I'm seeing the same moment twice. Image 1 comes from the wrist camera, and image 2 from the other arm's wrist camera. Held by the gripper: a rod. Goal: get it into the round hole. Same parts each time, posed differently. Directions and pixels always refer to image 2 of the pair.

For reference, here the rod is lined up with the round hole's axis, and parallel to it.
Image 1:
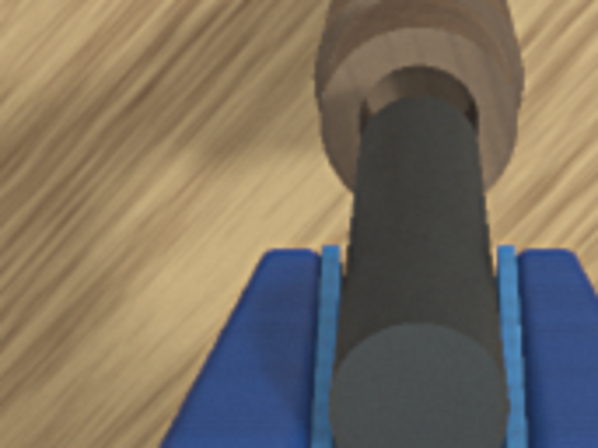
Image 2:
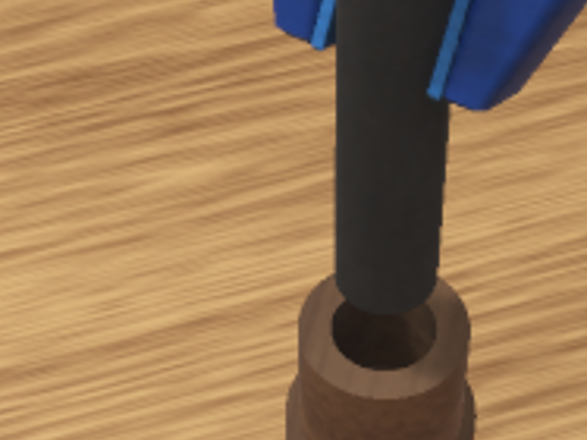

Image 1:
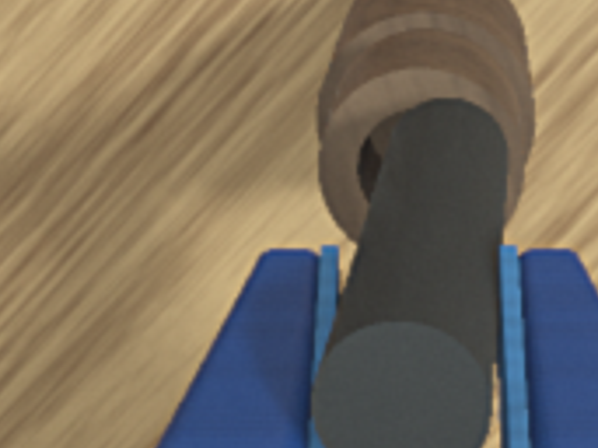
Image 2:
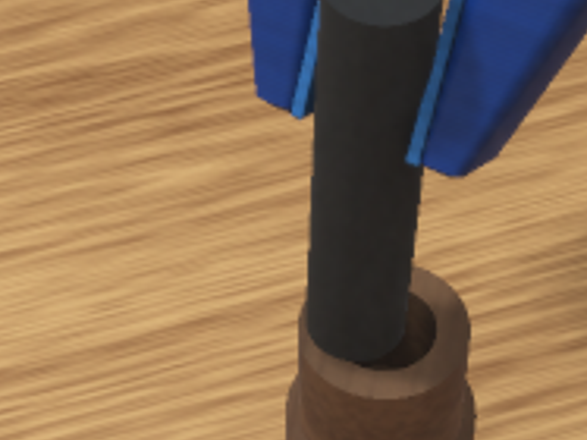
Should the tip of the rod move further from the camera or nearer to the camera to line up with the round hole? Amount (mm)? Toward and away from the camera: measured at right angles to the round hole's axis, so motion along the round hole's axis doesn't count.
Further, 0.6 mm

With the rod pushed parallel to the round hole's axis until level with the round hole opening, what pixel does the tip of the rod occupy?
(355, 330)

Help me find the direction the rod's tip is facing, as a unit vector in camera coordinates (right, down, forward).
[0.01, 0.56, 0.83]

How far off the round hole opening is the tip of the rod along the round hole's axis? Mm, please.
2.3 mm
